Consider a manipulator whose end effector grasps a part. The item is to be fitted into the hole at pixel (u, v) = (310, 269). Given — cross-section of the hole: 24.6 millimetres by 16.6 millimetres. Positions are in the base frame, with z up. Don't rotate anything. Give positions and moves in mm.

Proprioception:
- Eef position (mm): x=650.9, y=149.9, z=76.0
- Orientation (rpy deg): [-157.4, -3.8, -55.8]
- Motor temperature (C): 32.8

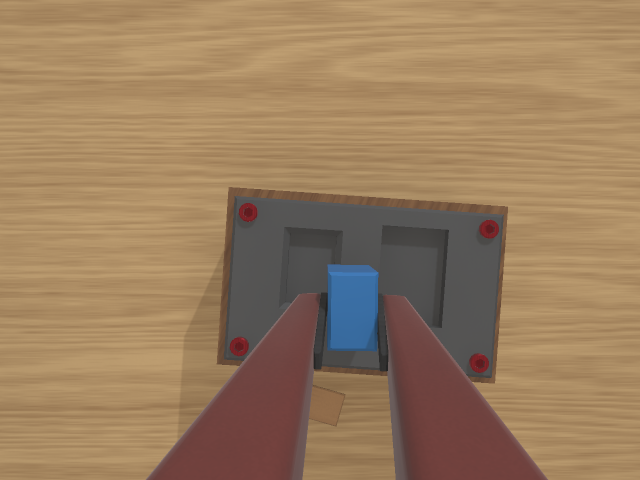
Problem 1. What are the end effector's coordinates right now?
x=650.9, y=149.9, z=76.0
